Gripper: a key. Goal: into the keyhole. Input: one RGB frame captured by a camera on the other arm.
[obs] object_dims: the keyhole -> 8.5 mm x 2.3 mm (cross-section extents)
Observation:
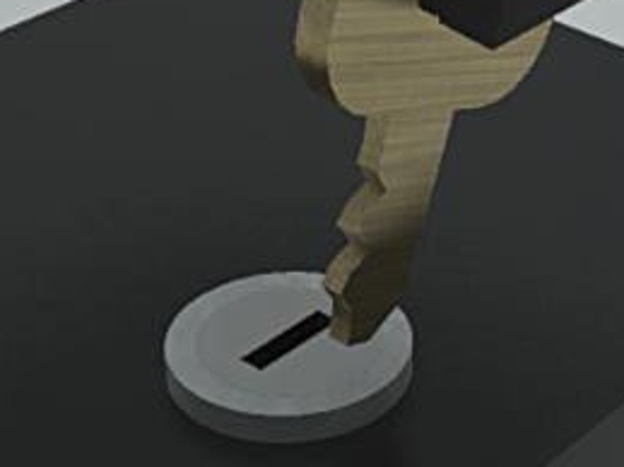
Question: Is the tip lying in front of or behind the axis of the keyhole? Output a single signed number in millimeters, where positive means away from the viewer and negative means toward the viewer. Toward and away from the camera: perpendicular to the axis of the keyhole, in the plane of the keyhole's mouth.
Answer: -4
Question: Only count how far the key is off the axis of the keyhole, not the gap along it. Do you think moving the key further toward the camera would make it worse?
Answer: Yes
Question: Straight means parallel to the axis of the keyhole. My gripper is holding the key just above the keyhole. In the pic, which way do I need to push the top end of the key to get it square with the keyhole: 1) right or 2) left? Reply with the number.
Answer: 2
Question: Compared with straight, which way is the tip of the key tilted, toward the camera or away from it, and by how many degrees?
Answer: Toward the camera, 13°
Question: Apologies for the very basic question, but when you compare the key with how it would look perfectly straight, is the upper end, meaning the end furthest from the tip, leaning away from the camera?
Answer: Yes
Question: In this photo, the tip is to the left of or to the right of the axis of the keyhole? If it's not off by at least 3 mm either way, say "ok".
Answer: right
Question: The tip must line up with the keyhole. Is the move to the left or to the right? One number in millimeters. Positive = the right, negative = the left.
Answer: -4
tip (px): [348, 339]
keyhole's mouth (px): [289, 340]
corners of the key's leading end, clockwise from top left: [328, 336], [349, 331], [368, 341], [347, 346]
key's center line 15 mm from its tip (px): [399, 151]
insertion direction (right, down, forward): [-0.07, 0.86, 0.50]
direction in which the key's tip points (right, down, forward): [-0.28, 0.93, 0.24]
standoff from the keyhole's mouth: 3 mm
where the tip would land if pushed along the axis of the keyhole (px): [348, 369]
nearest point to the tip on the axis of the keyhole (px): [289, 310]
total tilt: 19°
